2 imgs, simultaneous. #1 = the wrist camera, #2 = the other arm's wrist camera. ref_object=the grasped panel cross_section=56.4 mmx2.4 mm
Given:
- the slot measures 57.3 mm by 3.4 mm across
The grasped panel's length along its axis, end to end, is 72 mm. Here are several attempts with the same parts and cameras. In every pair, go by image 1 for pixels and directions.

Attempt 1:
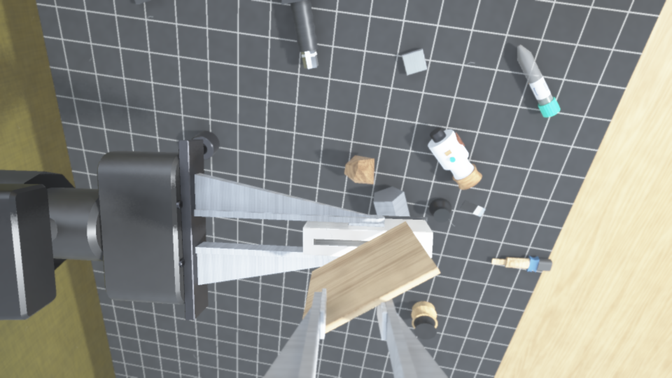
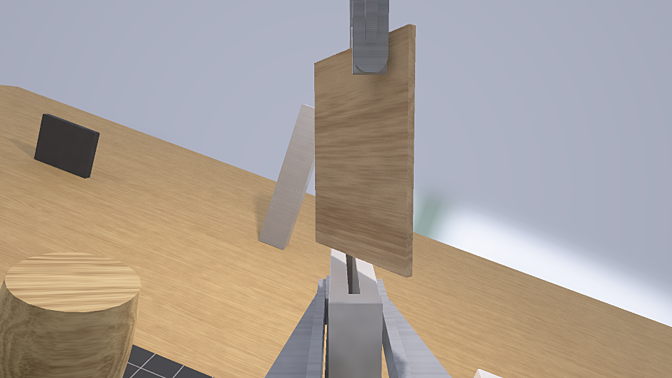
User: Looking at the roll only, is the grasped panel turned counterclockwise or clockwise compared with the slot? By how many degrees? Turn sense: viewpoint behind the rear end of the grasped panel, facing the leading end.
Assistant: 31 degrees counterclockwise
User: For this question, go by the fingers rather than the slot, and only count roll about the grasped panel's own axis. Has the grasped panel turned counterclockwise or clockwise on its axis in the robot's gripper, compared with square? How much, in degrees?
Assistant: 31 degrees counterclockwise
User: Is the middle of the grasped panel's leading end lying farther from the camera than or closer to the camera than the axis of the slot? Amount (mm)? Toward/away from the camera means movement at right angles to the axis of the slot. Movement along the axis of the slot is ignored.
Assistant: 2 mm farther
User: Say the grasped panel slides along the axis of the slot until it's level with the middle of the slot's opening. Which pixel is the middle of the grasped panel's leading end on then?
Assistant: [359, 246]
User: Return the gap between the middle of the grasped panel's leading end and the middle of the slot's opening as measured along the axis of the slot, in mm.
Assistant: 3

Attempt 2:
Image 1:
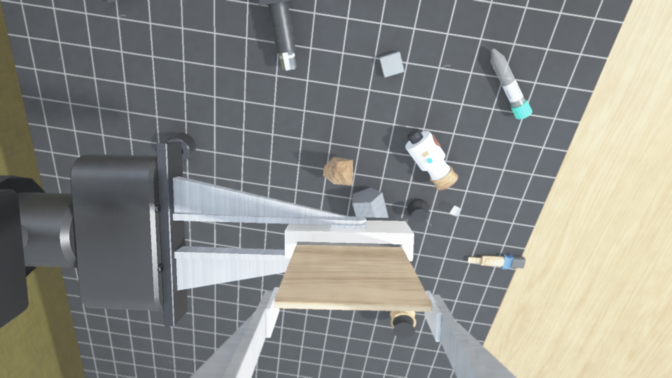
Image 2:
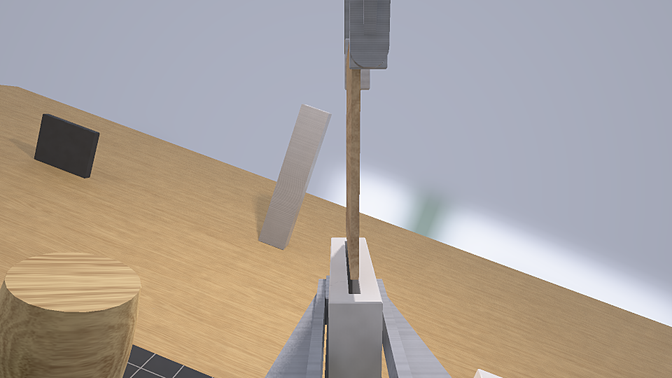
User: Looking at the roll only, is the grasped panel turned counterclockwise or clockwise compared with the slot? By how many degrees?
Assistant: 0 degrees
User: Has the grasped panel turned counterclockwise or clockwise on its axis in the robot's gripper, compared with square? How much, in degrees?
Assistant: 0 degrees
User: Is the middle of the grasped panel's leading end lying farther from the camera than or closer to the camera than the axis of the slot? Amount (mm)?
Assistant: 0 mm
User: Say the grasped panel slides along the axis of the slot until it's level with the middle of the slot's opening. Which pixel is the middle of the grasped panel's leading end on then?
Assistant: [348, 245]
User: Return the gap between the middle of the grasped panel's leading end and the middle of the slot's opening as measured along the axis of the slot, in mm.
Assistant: 4

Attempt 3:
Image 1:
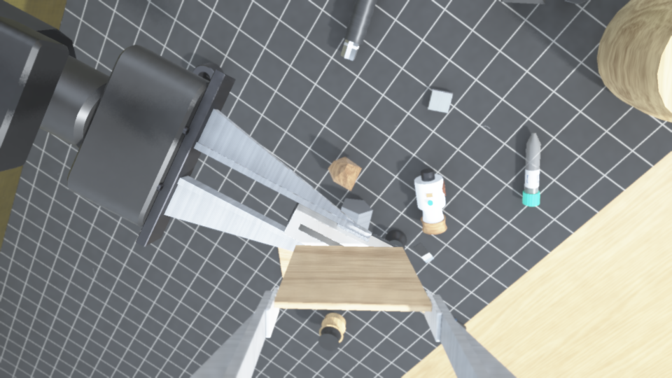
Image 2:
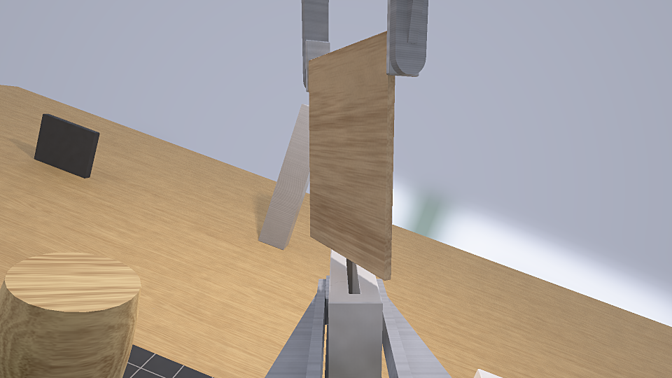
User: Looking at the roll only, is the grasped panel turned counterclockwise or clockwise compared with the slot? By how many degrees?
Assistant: 27 degrees counterclockwise
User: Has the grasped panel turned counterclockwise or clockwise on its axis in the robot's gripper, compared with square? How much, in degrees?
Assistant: 0 degrees
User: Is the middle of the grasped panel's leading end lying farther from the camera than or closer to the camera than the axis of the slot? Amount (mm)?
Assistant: 2 mm closer
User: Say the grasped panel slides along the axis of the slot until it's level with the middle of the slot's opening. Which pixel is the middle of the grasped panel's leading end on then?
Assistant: [349, 246]
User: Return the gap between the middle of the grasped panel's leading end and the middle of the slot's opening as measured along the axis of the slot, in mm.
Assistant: 3

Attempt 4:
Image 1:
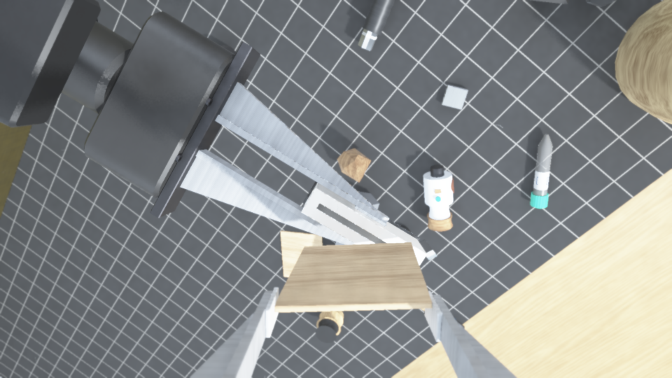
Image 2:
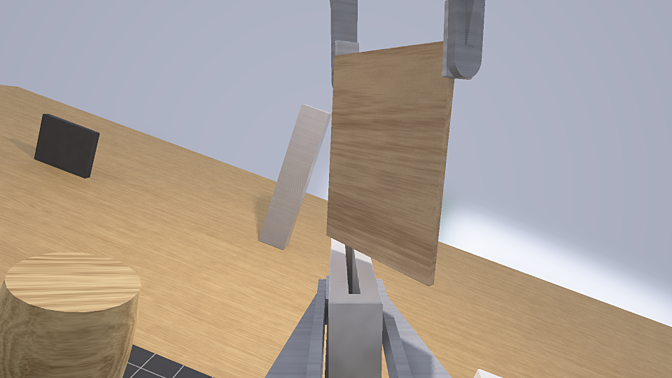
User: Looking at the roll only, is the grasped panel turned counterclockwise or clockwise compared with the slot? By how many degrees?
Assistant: 35 degrees counterclockwise
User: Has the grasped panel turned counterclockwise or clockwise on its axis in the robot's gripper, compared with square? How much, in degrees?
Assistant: 5 degrees counterclockwise
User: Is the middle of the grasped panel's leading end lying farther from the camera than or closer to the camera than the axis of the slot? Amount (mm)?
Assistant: 6 mm farther
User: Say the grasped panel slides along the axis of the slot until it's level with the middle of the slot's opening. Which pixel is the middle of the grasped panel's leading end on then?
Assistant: [357, 245]
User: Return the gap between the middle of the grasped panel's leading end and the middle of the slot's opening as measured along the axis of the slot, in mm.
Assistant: 2

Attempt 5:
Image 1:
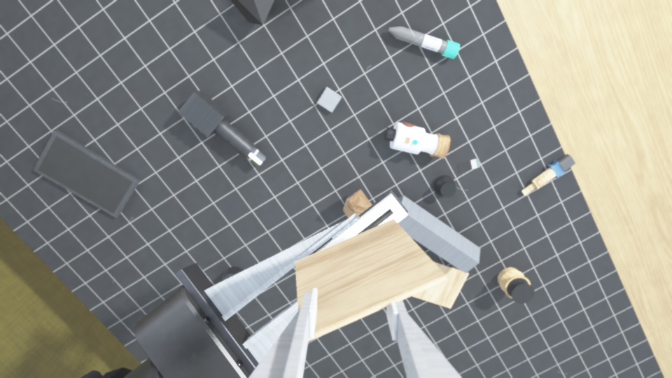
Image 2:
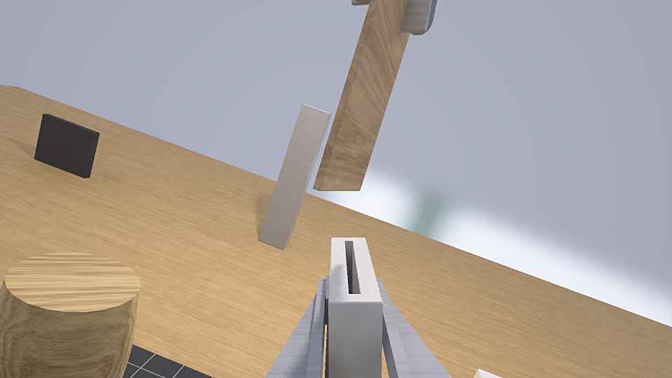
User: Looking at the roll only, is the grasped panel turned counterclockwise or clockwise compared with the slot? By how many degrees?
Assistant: 16 degrees clockwise
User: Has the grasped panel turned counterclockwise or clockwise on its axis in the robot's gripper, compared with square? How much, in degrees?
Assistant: 23 degrees counterclockwise
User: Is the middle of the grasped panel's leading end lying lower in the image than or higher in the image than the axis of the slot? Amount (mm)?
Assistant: 3 mm higher
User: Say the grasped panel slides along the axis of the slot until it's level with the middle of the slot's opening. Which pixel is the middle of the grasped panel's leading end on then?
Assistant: [349, 235]
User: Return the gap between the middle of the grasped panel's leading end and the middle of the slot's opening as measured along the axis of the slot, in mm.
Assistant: 26
